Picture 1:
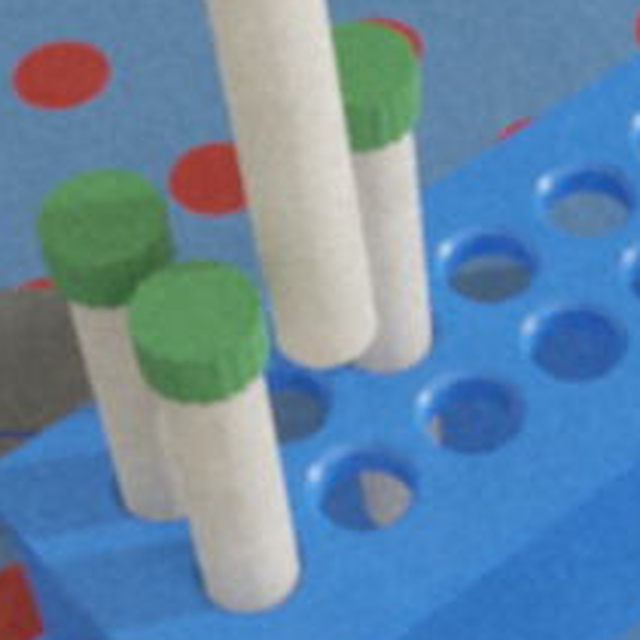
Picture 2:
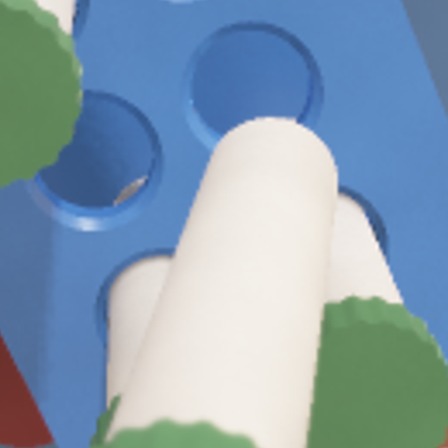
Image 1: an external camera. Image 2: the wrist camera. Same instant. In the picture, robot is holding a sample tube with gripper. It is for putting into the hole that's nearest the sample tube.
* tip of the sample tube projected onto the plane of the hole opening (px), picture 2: x=252, y=110
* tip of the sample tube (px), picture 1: x=327, y=334
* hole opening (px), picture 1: x=362, y=486

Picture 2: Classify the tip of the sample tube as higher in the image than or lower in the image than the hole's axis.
lower

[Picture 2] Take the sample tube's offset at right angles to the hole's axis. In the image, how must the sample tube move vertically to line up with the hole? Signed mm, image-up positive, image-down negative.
+2.0 mm
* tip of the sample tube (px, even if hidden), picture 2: x=272, y=180
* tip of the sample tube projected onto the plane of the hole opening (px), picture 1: x=349, y=490

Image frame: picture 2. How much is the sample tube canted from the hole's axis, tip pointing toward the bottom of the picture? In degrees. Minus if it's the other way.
0
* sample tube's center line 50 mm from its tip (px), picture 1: x=273, y=42
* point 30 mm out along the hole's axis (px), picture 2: x=268, y=147
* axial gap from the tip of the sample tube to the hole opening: 36.8 mm
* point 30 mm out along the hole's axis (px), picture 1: x=345, y=362

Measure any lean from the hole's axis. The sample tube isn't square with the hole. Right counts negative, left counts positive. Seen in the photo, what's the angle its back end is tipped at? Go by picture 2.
7°

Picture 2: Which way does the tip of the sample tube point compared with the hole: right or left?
Right
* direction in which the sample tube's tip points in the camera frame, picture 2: [-0.03, -0.39, 0.92]
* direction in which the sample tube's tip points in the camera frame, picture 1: [0.06, 0.71, 0.71]
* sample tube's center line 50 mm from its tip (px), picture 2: x=237, y=324
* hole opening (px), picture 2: x=252, y=93
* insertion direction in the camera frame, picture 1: [0.01, 0.62, 0.78]

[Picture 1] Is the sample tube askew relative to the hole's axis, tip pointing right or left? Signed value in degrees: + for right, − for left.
1
